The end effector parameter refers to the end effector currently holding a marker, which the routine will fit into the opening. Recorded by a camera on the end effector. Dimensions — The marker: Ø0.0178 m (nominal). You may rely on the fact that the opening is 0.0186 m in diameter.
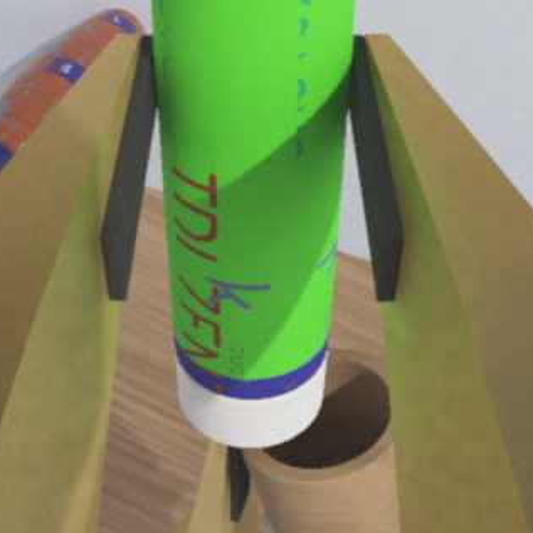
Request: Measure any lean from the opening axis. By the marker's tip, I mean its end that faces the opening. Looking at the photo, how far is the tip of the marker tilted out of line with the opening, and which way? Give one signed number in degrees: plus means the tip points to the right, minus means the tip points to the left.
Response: -12°

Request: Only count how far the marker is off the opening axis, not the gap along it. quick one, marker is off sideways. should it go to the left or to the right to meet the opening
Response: to the right

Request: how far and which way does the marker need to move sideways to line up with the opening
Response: 7.9 mm right

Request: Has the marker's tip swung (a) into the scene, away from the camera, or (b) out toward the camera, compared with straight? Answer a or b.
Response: a

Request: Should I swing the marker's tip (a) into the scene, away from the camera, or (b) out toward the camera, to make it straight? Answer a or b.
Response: b
